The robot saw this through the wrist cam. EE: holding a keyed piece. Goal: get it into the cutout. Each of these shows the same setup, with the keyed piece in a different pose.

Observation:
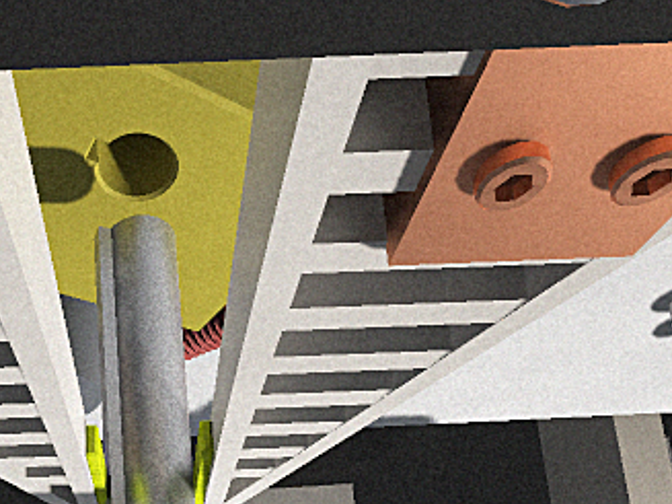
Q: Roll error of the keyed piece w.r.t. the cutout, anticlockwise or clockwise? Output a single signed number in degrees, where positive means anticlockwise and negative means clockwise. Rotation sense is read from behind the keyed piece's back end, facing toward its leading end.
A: 9
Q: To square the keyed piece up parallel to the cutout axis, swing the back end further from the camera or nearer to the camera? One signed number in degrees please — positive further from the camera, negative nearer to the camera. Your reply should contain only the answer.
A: 0
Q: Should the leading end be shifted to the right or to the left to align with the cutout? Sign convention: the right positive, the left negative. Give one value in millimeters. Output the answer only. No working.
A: 0
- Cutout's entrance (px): (136, 169)
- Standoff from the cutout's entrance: 13 mm

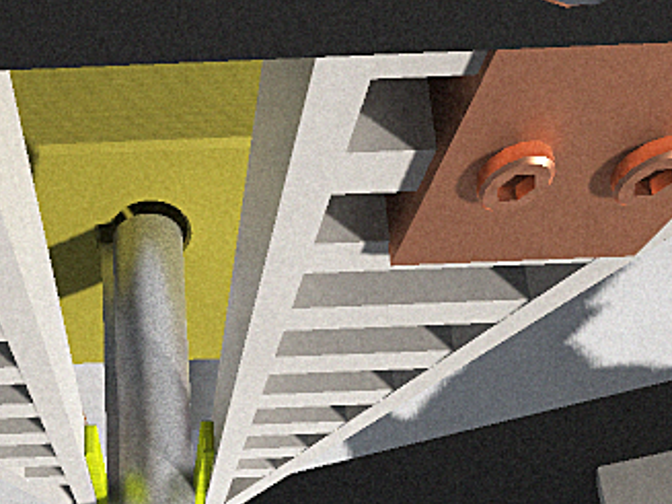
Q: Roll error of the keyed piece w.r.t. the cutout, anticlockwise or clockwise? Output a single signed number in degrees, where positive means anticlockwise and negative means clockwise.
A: 18
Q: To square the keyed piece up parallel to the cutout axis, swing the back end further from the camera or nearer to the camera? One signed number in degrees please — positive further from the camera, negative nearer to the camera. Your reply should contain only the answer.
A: -3
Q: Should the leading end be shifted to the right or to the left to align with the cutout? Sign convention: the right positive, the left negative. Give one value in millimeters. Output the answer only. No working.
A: 0
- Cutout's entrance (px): (149, 235)
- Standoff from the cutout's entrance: 0 mm

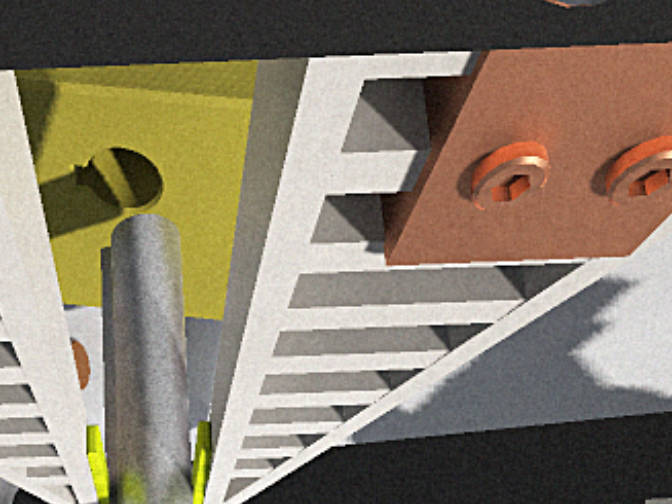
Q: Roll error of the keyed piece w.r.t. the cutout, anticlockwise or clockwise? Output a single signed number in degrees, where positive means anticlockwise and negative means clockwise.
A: 24
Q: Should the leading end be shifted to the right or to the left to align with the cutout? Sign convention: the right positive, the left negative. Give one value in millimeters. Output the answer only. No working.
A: -6
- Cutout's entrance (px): (122, 182)
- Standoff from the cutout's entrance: 12 mm
